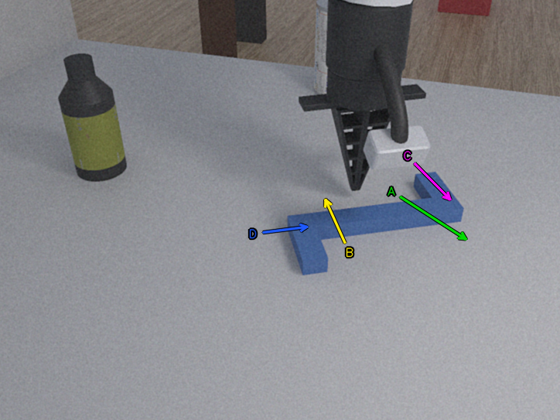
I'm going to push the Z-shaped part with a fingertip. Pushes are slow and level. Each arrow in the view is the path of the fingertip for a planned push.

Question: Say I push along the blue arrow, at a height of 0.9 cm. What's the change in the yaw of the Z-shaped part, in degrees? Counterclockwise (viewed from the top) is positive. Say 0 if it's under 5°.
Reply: 0
